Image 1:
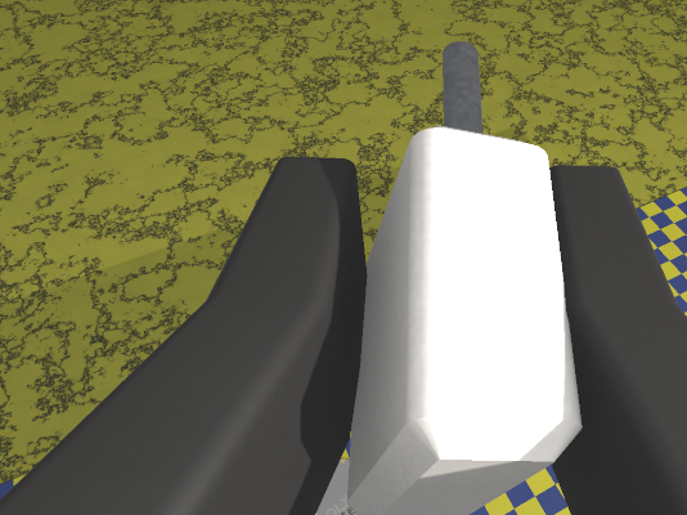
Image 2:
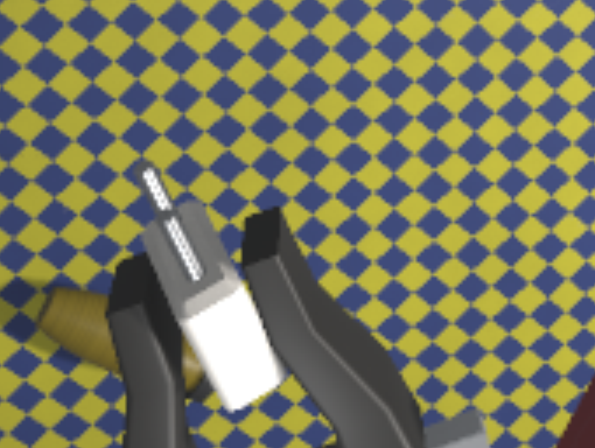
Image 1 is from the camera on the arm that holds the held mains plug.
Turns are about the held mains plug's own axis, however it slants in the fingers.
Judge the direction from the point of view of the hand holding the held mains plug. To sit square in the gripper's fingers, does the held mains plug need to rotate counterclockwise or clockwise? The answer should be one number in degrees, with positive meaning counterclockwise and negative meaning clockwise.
15
